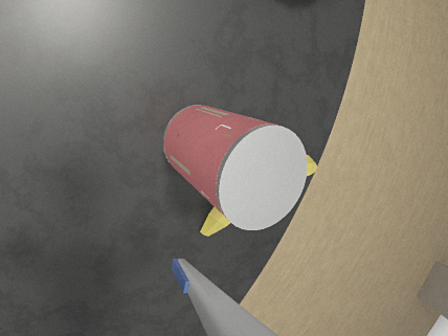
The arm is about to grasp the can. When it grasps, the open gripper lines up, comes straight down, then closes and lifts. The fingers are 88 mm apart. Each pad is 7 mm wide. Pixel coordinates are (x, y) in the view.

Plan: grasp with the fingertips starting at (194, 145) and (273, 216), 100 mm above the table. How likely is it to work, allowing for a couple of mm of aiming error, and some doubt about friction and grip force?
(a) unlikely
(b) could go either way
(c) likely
c
